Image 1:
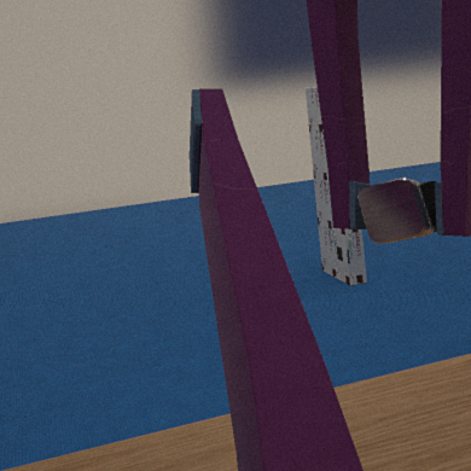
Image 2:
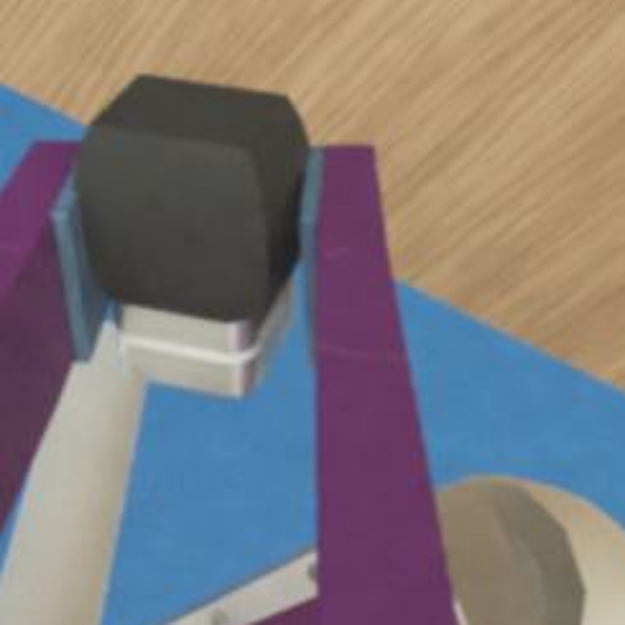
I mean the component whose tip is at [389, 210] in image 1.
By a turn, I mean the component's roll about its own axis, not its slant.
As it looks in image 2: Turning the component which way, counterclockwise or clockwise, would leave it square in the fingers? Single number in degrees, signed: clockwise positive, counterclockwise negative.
-15
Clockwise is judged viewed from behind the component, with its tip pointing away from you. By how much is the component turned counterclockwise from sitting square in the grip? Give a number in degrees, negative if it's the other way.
-15
